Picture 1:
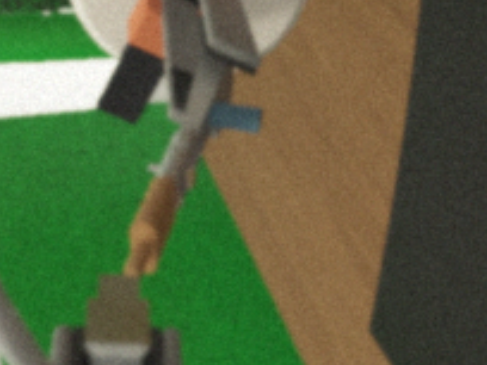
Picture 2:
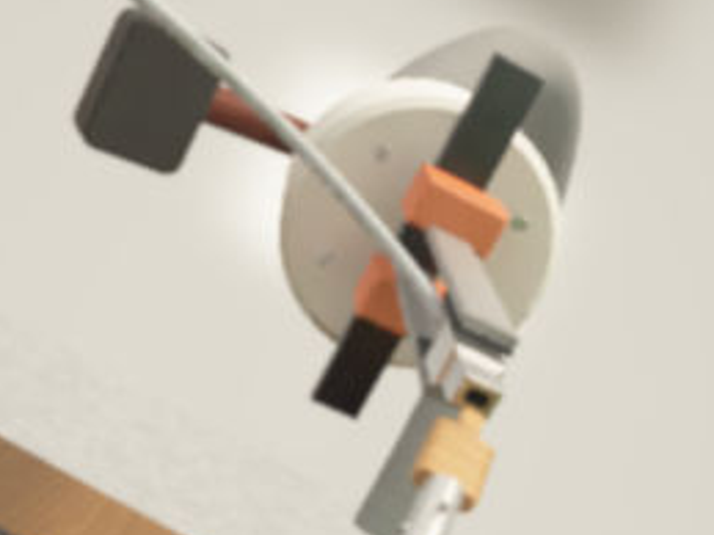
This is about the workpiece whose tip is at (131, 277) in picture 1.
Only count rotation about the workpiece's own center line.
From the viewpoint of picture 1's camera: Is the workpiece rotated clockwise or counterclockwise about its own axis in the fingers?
Counterclockwise
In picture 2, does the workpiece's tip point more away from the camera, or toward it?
Away
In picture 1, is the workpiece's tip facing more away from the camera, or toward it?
Toward
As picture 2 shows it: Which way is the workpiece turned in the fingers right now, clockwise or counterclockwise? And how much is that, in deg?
Clockwise, 25 degrees
